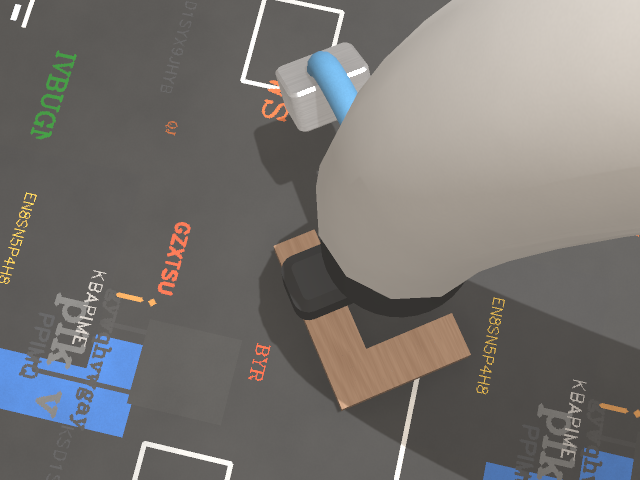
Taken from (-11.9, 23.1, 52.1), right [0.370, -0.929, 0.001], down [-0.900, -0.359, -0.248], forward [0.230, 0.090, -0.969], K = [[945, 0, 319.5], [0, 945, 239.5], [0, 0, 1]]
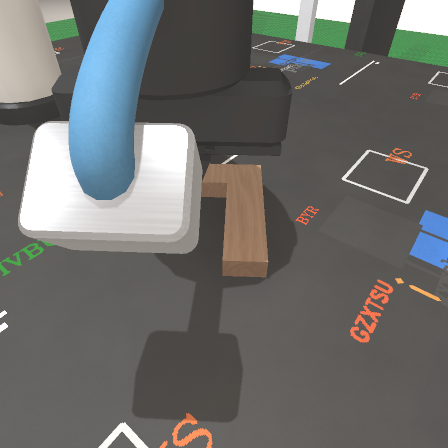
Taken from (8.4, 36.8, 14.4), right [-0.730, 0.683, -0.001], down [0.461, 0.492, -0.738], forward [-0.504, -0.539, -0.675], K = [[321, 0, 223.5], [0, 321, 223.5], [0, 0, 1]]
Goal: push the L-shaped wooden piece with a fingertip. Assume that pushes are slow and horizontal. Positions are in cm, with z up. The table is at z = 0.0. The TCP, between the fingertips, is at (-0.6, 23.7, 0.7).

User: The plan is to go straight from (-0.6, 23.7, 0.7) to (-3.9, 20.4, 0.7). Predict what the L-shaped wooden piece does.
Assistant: It slides, and turns clockwise by about 20° (seen from above).
